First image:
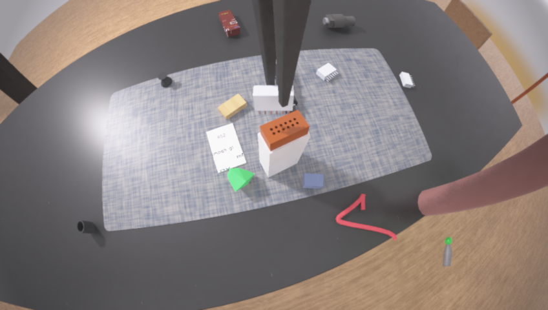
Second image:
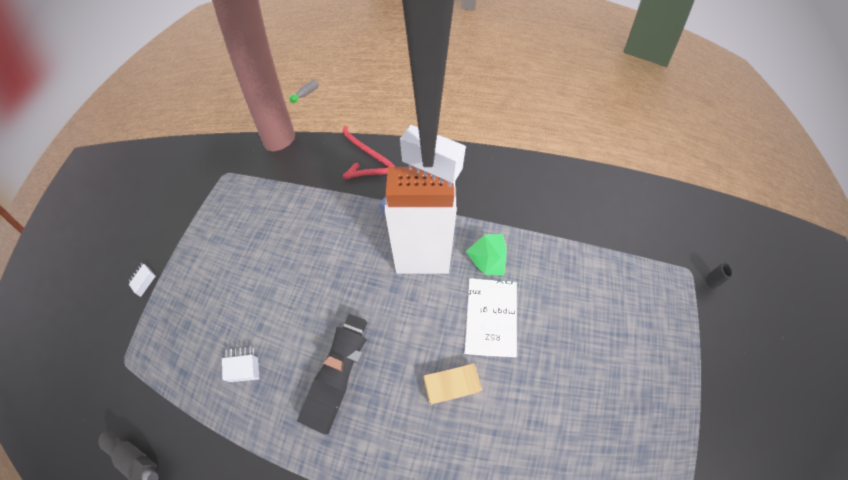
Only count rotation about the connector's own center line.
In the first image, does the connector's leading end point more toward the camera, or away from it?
away
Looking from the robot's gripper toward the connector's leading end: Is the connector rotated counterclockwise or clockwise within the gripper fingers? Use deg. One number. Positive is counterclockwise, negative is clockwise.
-28
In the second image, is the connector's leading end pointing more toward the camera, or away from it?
away
